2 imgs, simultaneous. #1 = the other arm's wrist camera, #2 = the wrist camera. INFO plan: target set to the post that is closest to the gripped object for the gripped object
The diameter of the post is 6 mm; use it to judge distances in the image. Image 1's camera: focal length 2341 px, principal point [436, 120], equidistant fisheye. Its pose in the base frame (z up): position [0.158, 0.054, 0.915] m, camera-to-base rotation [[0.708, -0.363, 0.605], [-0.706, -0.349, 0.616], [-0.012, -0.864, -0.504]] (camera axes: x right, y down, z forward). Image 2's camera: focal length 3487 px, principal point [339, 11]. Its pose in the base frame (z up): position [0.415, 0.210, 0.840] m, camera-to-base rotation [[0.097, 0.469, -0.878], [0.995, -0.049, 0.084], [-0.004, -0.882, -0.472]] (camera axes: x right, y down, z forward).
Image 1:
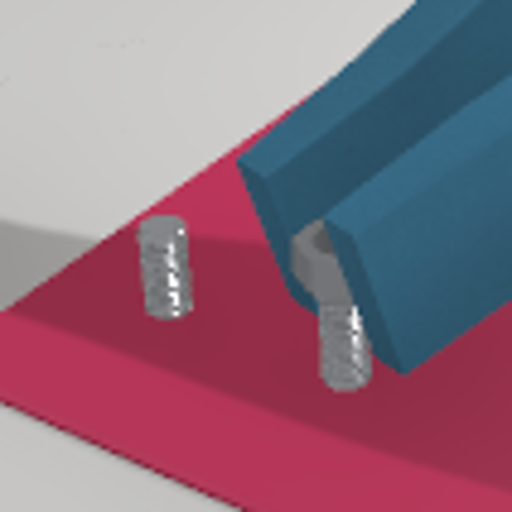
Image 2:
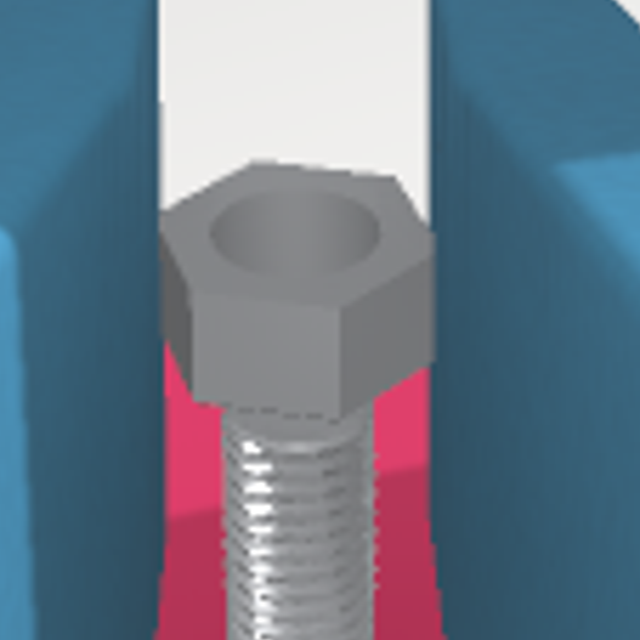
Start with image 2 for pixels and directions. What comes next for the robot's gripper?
It's lined up and straight, so guide it straight on.
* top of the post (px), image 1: [343, 294]
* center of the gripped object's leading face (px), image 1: [341, 277]
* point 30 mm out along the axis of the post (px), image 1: [334, 67]
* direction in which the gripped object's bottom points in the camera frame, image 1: [0.01, 0.86, 0.51]
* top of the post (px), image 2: [298, 403]
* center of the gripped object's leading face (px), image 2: [297, 346]
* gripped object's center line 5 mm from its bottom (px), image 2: [295, 234]
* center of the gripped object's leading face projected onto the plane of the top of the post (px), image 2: [297, 401]
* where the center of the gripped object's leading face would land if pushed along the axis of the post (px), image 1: [342, 295]
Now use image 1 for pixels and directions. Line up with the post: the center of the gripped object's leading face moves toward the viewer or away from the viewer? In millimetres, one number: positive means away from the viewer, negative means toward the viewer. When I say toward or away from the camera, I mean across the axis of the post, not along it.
0
